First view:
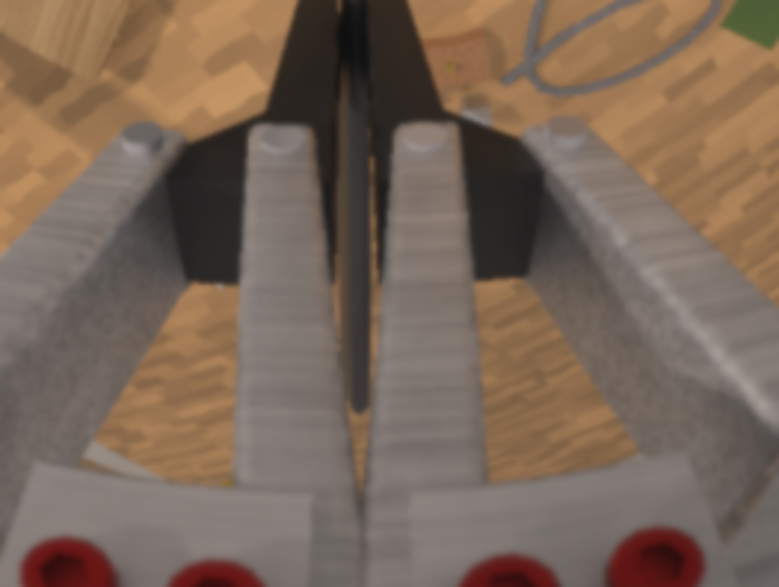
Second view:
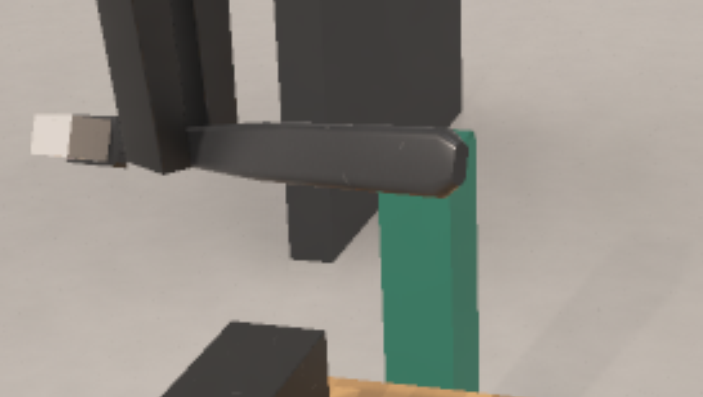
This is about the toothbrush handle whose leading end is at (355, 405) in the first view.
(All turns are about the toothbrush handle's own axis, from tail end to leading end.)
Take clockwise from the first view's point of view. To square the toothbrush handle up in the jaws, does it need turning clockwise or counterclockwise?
clockwise

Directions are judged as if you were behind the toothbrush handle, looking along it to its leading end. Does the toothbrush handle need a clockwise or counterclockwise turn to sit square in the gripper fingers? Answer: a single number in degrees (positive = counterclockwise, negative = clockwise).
-19
